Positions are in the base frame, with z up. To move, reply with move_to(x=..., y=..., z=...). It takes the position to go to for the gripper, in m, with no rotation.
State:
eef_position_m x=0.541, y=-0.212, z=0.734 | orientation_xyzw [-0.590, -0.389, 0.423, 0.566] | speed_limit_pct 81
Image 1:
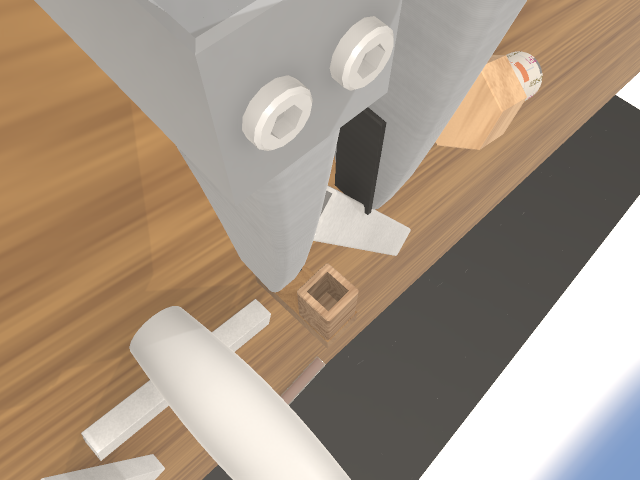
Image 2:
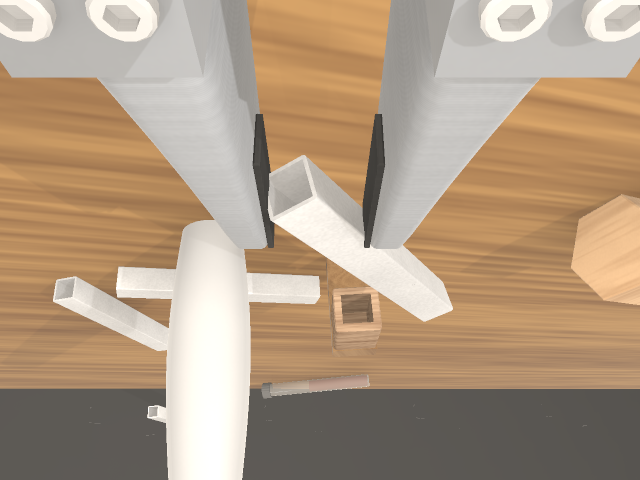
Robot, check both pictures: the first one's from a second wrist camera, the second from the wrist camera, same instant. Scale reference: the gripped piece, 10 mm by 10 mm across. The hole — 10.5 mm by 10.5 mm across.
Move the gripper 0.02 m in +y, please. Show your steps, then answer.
Now at x=0.541, y=-0.212, z=0.734
Move by x=0.000, y=0.020, z=0.000
x: 0.541 + 0.000 = 0.541
y: -0.212 + 0.020 = -0.192
z: 0.734 + 0.000 = 0.734
=> move_to(x=0.541, y=-0.192, z=0.734)
